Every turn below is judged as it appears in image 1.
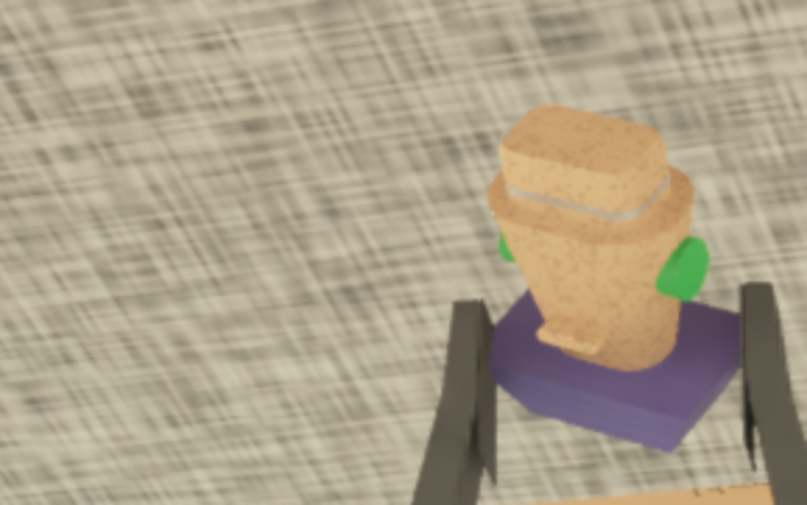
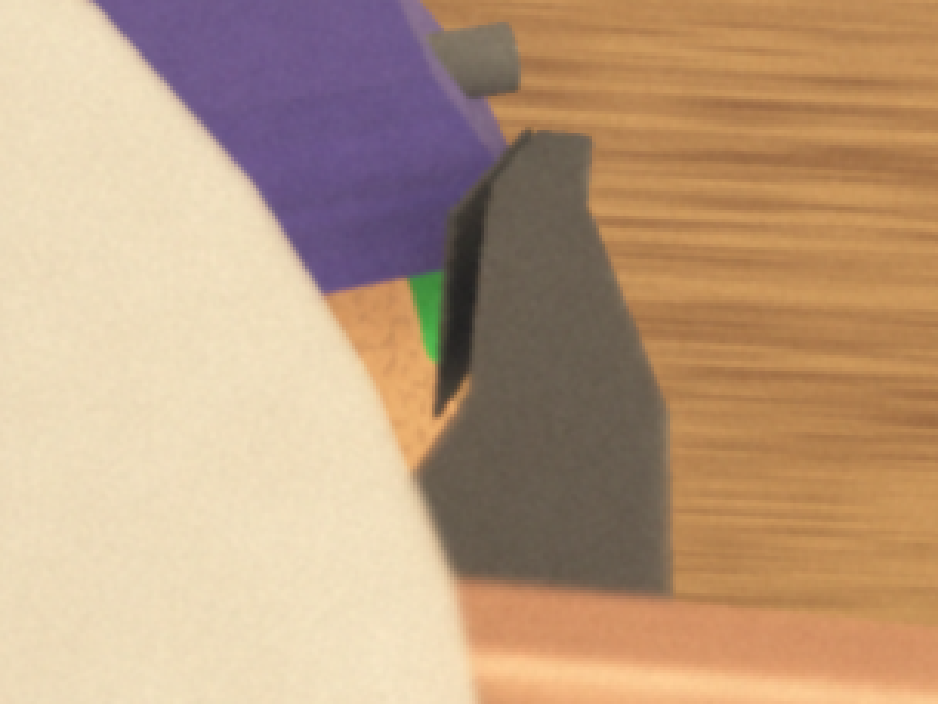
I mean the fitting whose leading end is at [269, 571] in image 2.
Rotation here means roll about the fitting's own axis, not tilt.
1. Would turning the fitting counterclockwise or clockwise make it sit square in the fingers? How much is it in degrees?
Counterclockwise, 27°
